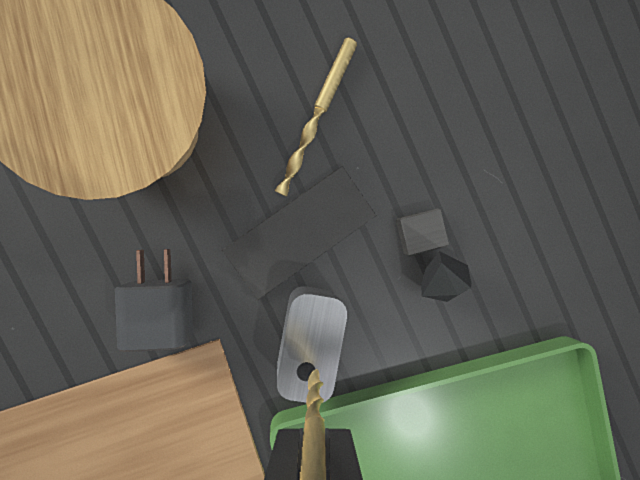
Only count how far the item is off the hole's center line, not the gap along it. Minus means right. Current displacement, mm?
-4.0 mm
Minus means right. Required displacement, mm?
4.0 mm
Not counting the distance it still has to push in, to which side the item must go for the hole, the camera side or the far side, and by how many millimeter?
To the camera side, 1.6 mm.
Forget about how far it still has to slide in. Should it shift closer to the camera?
Yes
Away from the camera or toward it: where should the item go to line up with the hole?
Toward it
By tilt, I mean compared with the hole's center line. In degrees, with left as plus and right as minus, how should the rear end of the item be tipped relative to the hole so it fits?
-5°
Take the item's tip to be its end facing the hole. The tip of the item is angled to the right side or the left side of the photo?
It is angled to the right side.
